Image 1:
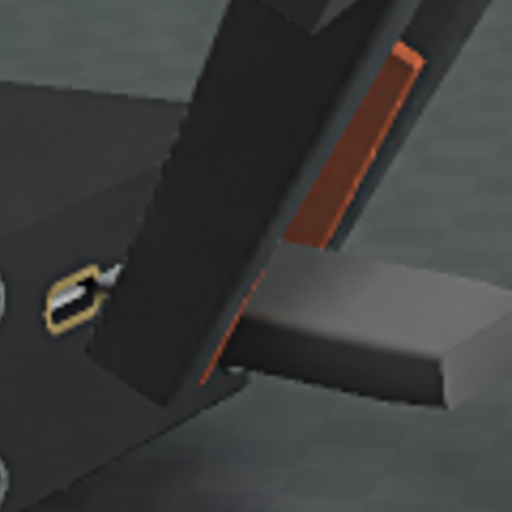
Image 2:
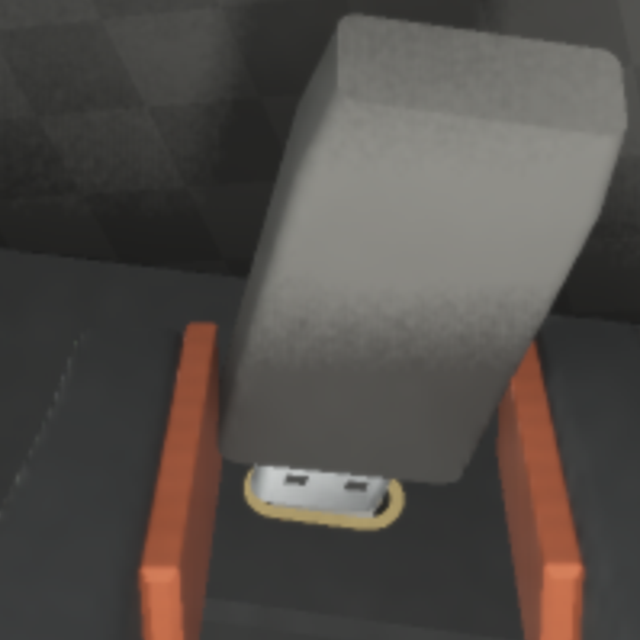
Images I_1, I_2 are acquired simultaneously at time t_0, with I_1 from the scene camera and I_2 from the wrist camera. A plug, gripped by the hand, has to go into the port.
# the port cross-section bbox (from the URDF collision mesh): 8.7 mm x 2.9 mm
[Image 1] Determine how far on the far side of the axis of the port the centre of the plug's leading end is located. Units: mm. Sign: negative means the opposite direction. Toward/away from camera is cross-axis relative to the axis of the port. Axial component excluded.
-0.9
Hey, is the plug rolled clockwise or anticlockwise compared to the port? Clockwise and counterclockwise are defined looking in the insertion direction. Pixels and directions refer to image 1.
anticlockwise
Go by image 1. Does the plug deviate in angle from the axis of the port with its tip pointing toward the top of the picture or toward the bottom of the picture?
up
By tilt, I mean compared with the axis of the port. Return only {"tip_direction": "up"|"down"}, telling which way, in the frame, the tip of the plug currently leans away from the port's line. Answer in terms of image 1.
{"tip_direction": "up"}
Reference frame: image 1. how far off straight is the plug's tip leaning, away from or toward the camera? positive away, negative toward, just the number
+12°
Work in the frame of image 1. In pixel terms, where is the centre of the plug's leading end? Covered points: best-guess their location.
(125,274)
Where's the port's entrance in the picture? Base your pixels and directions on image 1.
(73,299)
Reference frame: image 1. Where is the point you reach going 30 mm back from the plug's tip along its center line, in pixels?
(403,334)
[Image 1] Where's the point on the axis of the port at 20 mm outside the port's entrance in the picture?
(281,328)
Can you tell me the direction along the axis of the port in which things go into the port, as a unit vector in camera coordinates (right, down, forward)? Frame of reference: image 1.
[-0.86, -0.14, 0.48]
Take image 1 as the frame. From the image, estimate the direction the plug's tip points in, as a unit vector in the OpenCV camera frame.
[-0.73, -0.20, 0.65]
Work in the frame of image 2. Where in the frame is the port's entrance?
(323,493)
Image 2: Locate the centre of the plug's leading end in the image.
(315,491)
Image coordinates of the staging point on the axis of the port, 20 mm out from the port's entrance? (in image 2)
(316,308)
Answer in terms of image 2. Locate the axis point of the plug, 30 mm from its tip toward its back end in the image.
(433,197)
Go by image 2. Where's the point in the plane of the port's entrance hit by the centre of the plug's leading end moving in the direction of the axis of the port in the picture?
(317,532)
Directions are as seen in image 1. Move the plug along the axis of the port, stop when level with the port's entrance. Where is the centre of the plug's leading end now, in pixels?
(73,267)
